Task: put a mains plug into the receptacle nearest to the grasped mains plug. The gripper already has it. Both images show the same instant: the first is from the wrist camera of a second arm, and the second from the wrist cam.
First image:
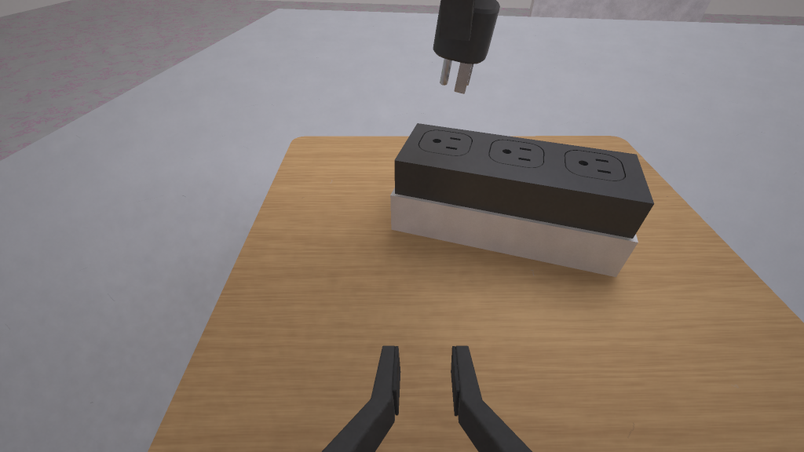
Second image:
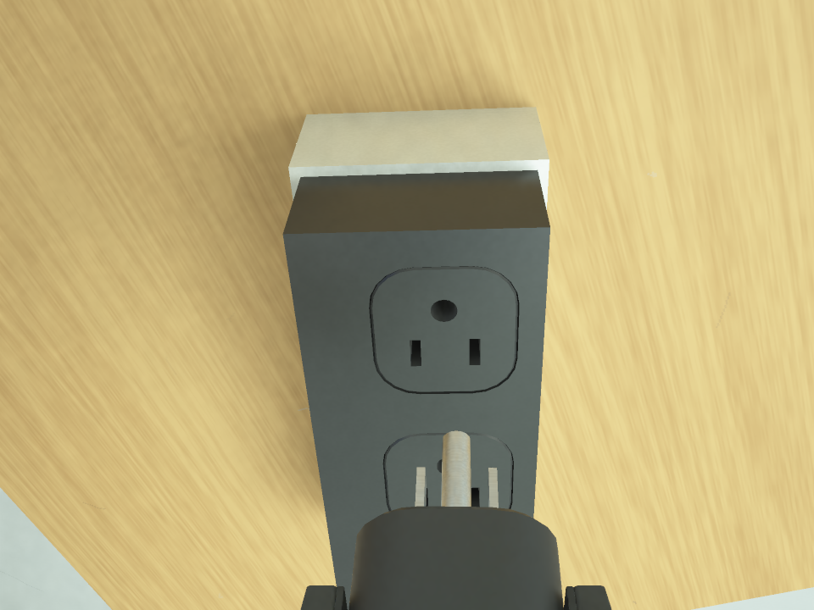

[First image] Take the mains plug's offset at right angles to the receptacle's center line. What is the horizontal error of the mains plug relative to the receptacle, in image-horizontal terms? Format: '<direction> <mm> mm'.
right 1 mm
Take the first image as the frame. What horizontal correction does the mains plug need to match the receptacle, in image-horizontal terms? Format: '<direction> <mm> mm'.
left 1 mm
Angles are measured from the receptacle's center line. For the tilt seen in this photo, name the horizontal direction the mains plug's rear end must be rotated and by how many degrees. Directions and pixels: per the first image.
Left, 7°
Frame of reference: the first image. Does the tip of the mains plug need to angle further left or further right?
Further right
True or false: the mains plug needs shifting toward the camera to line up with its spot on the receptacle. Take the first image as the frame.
True
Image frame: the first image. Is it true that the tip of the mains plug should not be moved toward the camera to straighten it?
No
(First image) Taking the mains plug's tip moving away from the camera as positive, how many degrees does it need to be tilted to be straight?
-2°
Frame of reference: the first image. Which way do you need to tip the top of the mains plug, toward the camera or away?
away
